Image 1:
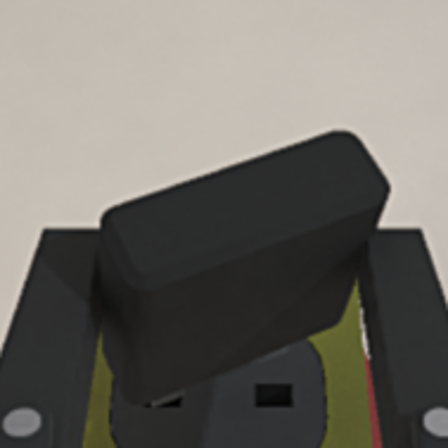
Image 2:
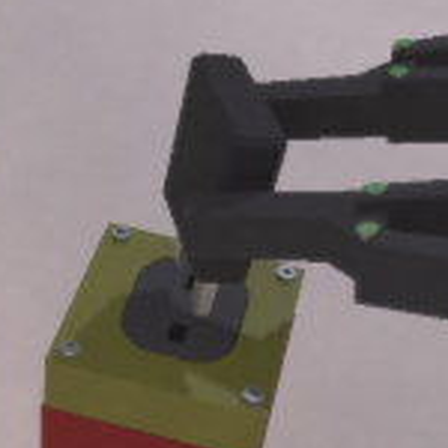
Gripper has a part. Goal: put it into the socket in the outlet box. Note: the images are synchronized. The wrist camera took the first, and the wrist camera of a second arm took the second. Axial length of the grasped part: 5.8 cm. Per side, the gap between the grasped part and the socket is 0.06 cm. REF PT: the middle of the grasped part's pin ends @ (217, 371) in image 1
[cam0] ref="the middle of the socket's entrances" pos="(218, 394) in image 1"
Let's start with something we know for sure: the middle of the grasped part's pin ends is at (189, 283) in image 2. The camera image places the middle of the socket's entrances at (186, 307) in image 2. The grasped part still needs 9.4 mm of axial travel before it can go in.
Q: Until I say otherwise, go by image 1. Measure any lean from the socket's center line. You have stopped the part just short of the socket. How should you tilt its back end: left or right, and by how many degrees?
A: Left, 5°
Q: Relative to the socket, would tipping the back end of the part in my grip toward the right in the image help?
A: No
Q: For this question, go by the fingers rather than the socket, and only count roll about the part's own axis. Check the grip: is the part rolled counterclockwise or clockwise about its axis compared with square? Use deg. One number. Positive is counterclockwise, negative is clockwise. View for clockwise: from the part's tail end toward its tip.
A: +26
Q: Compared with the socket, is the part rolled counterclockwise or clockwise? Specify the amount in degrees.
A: 26° counterclockwise
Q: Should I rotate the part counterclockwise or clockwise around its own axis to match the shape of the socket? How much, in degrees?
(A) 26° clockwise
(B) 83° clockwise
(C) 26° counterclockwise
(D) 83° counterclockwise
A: A
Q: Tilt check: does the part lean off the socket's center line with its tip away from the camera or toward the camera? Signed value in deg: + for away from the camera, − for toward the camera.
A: +4
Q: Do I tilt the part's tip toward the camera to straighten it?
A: Yes.
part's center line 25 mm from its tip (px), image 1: (229, 308)
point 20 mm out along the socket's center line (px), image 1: (217, 343)
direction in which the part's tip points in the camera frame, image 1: [-0.09, 0.56, 0.82]
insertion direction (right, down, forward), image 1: [0.00, 0.62, 0.79]
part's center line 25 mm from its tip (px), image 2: (209, 209)
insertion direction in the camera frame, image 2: [-0.09, 0.63, 0.78]
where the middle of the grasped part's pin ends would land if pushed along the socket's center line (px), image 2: (186, 307)
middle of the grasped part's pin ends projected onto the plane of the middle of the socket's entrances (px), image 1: (217, 394)
